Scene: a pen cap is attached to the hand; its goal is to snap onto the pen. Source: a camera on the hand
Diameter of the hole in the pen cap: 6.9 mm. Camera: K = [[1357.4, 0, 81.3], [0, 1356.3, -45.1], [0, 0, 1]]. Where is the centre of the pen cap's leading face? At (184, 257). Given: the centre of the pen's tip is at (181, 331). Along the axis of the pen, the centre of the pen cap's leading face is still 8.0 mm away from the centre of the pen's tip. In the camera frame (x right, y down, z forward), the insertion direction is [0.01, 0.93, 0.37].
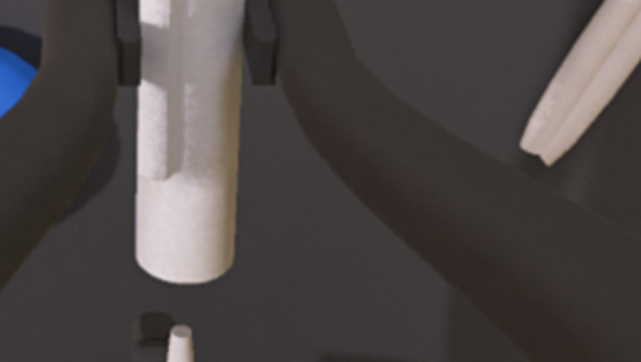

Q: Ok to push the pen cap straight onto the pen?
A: Yes. It's lined up and straight, so push it straight on.
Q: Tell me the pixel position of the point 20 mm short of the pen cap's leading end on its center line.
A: (190, 57)
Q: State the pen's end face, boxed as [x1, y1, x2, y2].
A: [171, 325, 191, 337]
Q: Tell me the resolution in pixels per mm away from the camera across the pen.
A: 6.7
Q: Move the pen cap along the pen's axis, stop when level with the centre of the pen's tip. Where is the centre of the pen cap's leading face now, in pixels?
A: (183, 330)
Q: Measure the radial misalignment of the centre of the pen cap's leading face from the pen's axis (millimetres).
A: 0.3 mm
